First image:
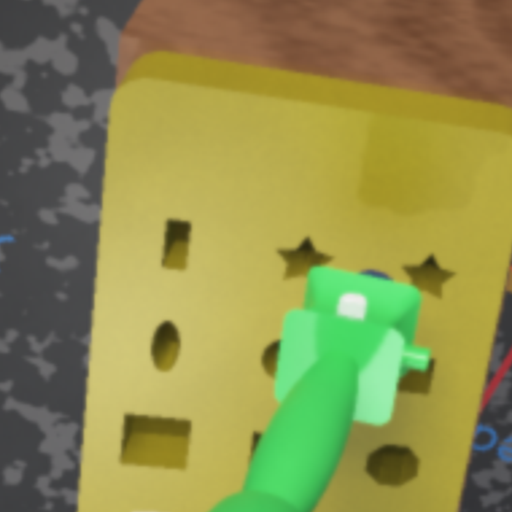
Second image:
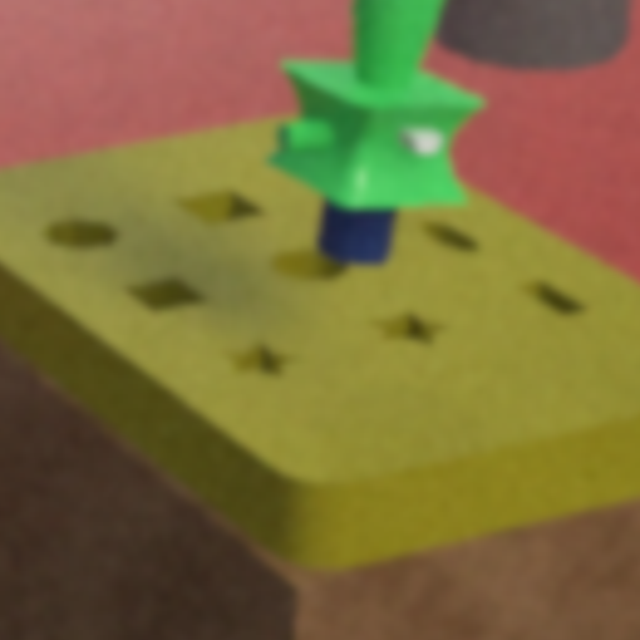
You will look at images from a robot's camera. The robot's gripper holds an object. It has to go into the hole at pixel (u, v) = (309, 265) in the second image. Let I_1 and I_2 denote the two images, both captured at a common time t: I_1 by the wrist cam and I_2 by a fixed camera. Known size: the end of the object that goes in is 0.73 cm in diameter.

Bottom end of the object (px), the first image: (373, 291)
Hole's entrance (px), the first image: (290, 360)
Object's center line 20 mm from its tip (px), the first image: (332, 380)
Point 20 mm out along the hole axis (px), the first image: (268, 449)
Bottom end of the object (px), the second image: (352, 254)
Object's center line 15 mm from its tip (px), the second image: (377, 106)
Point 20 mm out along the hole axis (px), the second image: (318, 87)
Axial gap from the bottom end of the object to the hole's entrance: 11.8 mm
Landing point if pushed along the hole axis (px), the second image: (346, 363)
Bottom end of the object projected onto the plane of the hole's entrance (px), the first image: (381, 246)
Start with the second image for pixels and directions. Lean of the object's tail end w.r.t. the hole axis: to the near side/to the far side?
Far side
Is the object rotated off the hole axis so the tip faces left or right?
Left
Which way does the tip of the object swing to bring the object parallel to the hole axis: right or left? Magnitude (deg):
6 degrees right
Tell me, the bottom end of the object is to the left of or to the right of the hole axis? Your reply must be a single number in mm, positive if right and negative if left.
+4.1
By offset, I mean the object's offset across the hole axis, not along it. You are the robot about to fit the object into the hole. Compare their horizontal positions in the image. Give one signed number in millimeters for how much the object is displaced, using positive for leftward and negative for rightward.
-4.1 mm
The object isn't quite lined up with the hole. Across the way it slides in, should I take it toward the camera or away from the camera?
away
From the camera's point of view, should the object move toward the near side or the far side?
Toward the far side.
